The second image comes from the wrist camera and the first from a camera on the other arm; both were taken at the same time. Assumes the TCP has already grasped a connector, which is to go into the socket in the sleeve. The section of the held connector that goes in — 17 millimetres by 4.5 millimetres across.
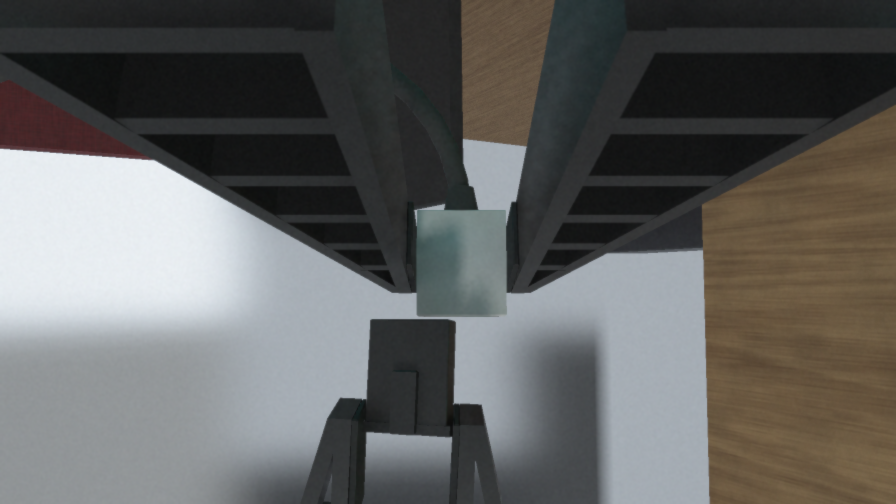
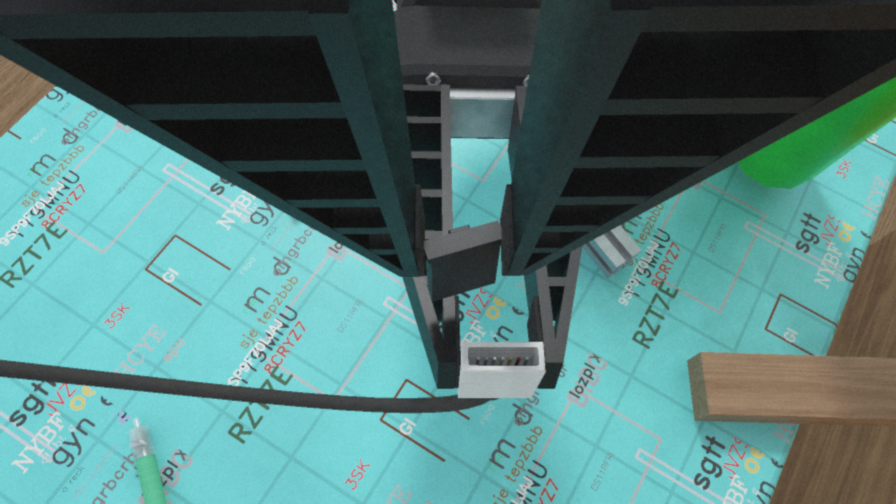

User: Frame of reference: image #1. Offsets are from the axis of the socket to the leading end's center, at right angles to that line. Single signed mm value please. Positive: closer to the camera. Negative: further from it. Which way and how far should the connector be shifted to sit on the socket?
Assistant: -18

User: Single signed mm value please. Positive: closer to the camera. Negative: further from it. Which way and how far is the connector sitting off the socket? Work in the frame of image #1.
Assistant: 18

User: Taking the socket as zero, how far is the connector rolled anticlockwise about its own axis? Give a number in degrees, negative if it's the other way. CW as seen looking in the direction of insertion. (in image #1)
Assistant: 18

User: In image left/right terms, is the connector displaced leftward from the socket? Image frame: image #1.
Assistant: Yes

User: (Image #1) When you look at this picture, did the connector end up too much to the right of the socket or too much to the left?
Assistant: left

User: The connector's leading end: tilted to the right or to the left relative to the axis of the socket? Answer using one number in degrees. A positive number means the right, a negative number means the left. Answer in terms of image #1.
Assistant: 2

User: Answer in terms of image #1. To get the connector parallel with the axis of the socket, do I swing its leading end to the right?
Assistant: no

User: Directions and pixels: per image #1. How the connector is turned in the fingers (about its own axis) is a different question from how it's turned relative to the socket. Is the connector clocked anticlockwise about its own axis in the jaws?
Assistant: yes

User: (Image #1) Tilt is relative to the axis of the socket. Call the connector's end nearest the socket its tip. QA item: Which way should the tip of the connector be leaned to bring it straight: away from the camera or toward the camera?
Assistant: The tip should be leaned 3° toward the camera.

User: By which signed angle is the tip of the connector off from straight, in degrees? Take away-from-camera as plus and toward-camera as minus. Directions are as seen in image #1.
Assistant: +3°

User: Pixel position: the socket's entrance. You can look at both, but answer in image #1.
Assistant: (461, 316)

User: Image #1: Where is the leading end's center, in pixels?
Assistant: (412, 319)

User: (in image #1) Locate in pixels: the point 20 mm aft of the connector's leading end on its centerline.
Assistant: (408, 422)

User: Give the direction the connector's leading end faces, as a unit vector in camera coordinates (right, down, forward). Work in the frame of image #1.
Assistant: [0.03, -0.99, 0.17]

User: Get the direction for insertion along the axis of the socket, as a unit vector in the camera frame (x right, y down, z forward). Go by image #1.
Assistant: [0.00, -0.99, 0.11]

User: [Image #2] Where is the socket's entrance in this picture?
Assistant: (503, 356)

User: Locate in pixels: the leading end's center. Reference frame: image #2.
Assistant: (461, 285)

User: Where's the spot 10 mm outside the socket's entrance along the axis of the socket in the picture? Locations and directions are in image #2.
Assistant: (508, 342)

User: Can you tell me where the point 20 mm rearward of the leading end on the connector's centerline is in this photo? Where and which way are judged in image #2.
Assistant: (463, 244)

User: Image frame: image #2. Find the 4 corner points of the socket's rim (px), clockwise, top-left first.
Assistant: (467, 346), (538, 346), (539, 365), (468, 365)

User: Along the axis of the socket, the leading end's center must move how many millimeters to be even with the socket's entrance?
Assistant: 1 mm

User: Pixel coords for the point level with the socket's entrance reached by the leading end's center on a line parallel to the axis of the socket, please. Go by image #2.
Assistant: (461, 287)

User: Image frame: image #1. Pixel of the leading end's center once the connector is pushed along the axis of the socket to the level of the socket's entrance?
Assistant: (412, 314)

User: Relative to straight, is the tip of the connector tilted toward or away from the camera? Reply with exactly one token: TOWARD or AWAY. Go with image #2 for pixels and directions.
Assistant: TOWARD

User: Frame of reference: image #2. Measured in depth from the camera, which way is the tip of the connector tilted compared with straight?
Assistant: Toward the camera
